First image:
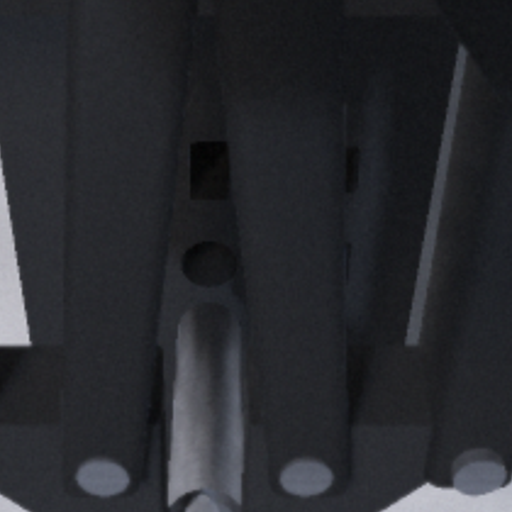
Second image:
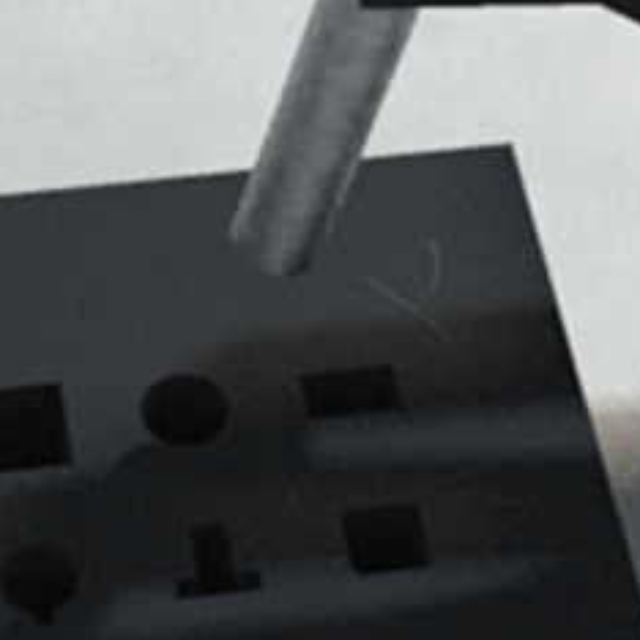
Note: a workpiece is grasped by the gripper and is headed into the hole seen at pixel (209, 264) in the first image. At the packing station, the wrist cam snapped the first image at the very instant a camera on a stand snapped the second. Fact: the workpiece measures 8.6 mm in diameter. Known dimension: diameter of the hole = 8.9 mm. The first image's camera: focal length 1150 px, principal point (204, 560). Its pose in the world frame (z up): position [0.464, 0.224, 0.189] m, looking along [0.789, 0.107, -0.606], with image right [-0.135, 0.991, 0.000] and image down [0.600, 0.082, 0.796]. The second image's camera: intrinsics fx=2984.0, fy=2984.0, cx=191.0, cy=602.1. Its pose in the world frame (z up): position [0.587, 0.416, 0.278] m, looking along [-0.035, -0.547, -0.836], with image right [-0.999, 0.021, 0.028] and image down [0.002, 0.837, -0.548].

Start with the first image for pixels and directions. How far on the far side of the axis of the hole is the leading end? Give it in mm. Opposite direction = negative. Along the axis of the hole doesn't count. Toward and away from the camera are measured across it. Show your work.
The first image: leading end at (209, 327), hole at (209, 264)
The second image: leading end at (273, 246), hole at (184, 410)
Let g be the gap along the axis, d the offset away from the first image's camera, and s the offset to the right in the first image
s ≈ -0.1 mm
In the first image it looks 8.5 mm out along the axis: 0.62 g + 0.78 d = 8.5
In the second image it looks 7.6 mm across the axis (right is positive): -0.98 d + 0.19 s = 7.6
Solving: g = 23.5 mm, d = -7.8 mm
=> -7.8
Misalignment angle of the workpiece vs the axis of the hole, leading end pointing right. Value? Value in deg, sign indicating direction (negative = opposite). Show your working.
Leading end at (209, 327)
30 mm back along its center line: (206, 452)
If it were straight, that would be at (209, 492)
The difference has a component of 2.6 px left
At about 8.28 px/mm, that's 2.6 / 8.28 = 0.3 mm
Its tail end leans asin(0.3 / 30) = 1° that way, so its leading end points right
=> 1
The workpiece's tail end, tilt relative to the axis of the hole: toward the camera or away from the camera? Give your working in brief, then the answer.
Leading end at (209, 327)
30 mm back along its center line: (206, 452)
If it were straight, that would be at (209, 492)
The difference has a component of 35.3 px toward the camera
At about 5.52 px/mm, that's 35.3 / 5.52 = 6.4 mm
Its tail end leans asin(6.4 / 30) = 12° that way, so its leading end points away from the camera
=> toward
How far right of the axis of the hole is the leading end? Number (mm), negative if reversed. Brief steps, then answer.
Leading end at (209, 327), hole at (209, 264)
Gap along the axis ≈ 23.5 mm
Pushed straight in, it lands at (208, 223)
Its miss has a component of 0.5 px left
Scale that way ≈ 6.51 px/mm
Offset = 0.5 / 6.51 = 0.1 mm
=> -0.1
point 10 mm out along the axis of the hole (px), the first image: (209, 307)
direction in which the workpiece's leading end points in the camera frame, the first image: [0.01, -0.65, 0.76]
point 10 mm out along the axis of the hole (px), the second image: (187, 347)
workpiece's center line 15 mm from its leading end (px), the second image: (318, 133)
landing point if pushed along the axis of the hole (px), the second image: (261, 400)
